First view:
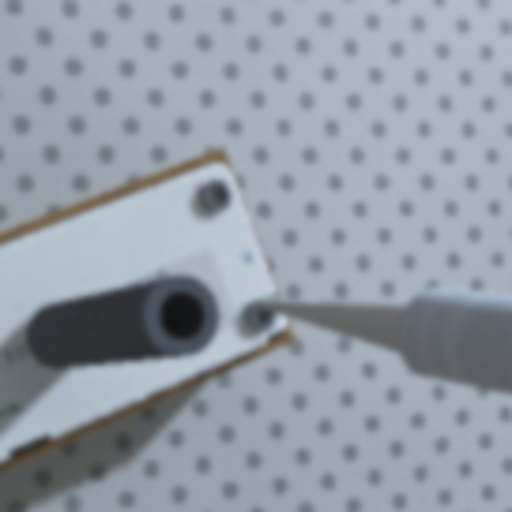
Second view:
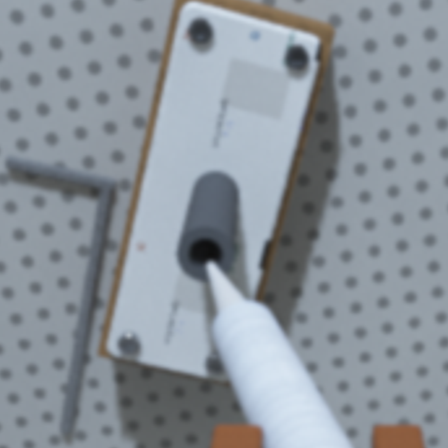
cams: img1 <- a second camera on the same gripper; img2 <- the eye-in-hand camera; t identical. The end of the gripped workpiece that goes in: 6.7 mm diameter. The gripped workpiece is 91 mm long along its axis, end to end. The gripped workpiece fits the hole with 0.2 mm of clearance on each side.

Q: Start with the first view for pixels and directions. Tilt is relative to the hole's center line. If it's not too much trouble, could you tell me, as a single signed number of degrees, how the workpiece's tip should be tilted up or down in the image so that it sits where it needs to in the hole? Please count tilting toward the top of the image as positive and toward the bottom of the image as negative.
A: -11°

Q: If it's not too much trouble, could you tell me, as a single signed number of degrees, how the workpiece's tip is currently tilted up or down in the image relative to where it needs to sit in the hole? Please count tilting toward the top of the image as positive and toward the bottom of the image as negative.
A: +11°

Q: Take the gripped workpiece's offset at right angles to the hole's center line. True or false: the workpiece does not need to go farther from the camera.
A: True

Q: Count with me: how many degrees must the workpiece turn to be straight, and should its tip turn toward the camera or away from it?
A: 5 degrees, away from the camera.

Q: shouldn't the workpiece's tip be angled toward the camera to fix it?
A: no
